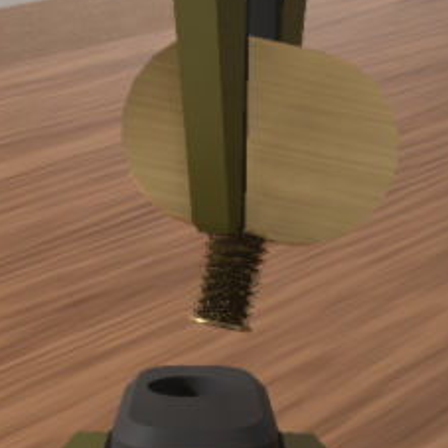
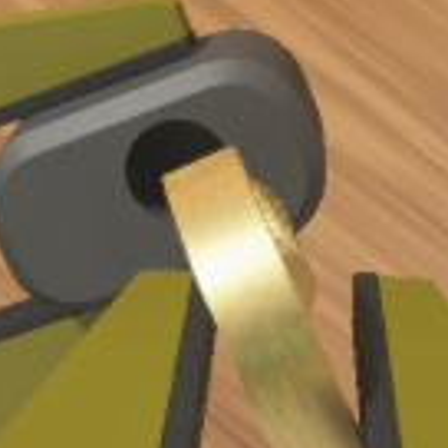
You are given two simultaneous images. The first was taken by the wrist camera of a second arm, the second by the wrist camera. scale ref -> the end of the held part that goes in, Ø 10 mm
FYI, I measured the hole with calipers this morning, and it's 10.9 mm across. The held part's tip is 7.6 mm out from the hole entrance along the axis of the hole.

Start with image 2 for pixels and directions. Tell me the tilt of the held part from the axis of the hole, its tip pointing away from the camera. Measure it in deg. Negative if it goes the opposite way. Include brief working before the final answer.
Tip at (233, 222)
30 mm back along its center line: (303, 400)
If it were straight, that would be at (214, 362)
The difference has a component of 27.0 px away from the camera
At about 12.11 px/mm, that's 27.0 / 12.11 = 2.2 mm
Its rear end leans asin(2.2 / 30) = 4° that way, so its tip points towards the camera
Final answer: -4
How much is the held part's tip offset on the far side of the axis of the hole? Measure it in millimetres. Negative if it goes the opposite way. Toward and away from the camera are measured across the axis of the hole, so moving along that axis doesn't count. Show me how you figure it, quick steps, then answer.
Image 2: tip at (233, 222), hole at (178, 170)
Image 1: tip at (219, 326), hole at (185, 386)
Let g be the gap along the axis, d the offset away from image 2's camera, and s the offset to the right in image 2
s ≈ 6.4 mm
In image 2 it looks 3.4 mm out along the axis: 0.33 g + 0.94 d - 0.06 s = 3.4
In image 1 it looks 8.5 mm out along the axis: 0.96 g - 0.15 d + 0.22 s = 8.5
Solving: g = 7.6 mm, d = 1.4 mm
Final answer: 1.4
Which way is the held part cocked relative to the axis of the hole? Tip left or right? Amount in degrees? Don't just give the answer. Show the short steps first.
Tip at (233, 222)
30 mm back along its center line: (303, 400)
If it were straight, that would be at (214, 362)
The difference has a component of 95.7 px right
At about 12.94 px/mm, that's 95.7 / 12.94 = 7.4 mm
Its rear end leans asin(7.4 / 30) = 14° that way, so its tip points left
Final answer: left, 14°
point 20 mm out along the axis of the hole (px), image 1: (186, 244)
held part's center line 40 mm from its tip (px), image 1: (276, 56)
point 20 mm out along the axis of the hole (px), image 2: (158, 243)
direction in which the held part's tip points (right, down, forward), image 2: [-0.23, -0.31, 0.92]
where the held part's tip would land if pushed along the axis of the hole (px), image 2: (236, 196)
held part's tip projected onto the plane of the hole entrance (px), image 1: (218, 377)
